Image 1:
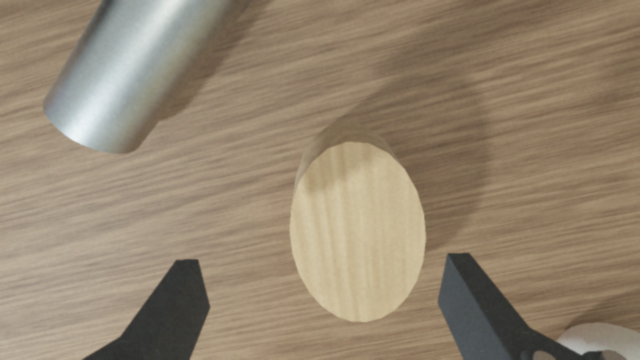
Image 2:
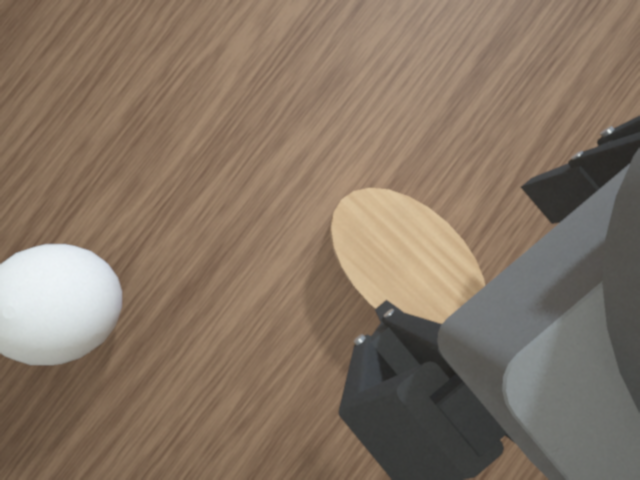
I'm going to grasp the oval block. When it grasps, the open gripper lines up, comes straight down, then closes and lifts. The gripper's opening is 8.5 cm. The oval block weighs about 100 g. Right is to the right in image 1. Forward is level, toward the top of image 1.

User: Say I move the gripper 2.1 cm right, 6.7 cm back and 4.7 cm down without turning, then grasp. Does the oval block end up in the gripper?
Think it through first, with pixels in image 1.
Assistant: Open fingertips: (284, 309) and (427, 306)
Their height above the table: 2.1 cm
Way in: clear.
The fingers overlap it by 1.1 cm from their tips.
They meet a corner or a slope.
That's too steep for friction to hold.
Answer: No.
